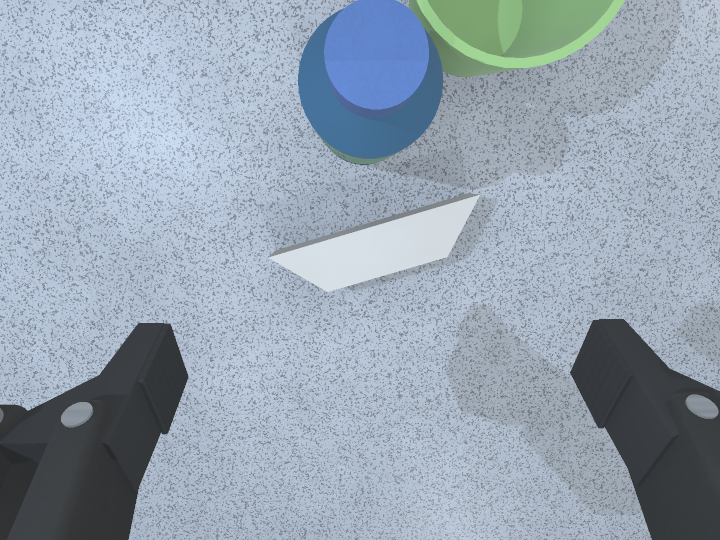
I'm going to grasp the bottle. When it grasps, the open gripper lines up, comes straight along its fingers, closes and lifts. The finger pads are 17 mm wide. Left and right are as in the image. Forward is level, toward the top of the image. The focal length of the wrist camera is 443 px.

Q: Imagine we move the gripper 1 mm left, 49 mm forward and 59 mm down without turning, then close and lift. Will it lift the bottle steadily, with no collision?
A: No
